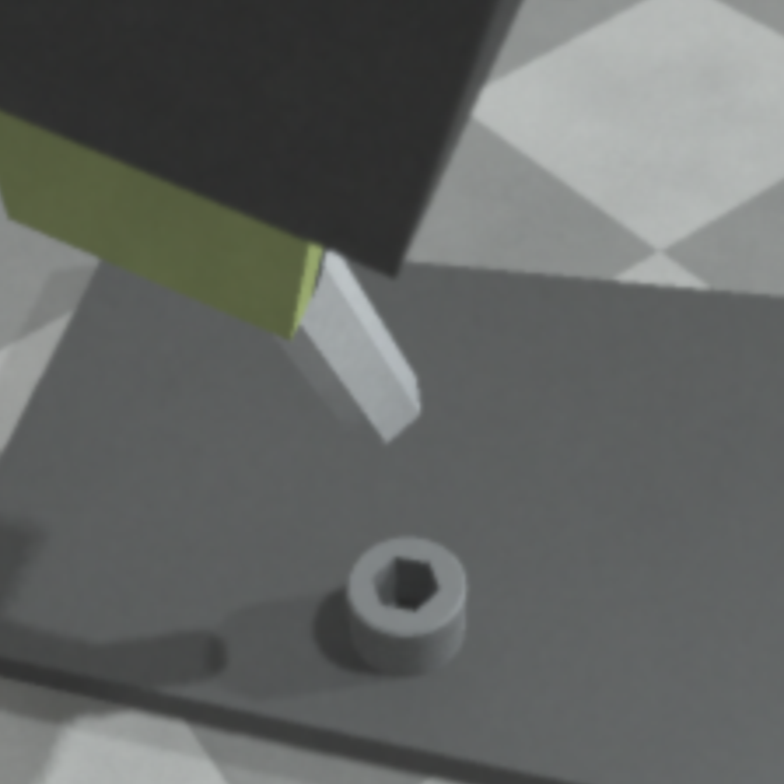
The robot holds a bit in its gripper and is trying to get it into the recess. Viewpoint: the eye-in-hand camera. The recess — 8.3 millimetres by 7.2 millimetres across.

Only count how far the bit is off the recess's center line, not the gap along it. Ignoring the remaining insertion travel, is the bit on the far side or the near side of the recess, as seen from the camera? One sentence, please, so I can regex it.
It is on the near side.
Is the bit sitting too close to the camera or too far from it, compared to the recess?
Too close
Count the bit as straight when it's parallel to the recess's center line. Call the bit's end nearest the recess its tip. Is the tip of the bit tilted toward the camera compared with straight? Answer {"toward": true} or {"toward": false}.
{"toward": false}
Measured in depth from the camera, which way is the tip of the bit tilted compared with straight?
Away from the camera
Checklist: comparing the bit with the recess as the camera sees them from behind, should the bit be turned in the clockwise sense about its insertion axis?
No
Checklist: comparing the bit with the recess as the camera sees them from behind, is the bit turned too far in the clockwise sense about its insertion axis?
Yes
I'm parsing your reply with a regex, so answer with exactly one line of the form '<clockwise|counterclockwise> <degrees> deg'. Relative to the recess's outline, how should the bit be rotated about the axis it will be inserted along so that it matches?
counterclockwise 13 deg
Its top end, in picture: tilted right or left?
left
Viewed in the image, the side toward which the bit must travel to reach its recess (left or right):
Right
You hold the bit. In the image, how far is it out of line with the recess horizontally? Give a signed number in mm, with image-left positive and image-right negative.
+1.4 mm
